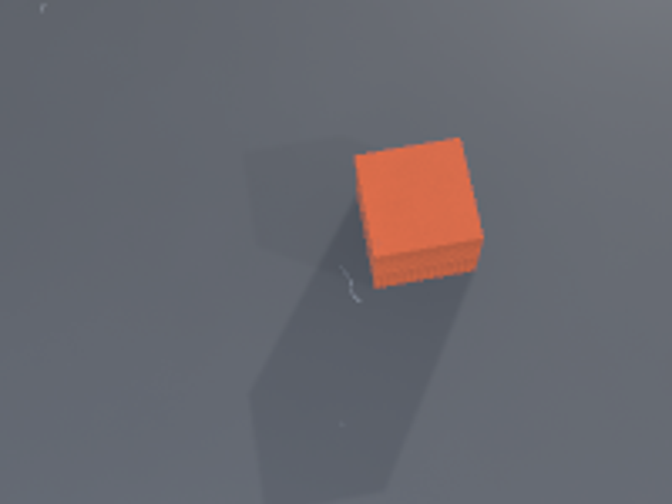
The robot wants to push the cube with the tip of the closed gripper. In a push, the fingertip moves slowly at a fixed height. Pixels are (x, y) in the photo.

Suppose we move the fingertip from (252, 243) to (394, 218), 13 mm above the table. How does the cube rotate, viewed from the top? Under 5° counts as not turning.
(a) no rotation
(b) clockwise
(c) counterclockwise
a

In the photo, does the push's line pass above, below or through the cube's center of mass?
Through it

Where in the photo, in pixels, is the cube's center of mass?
(416, 214)
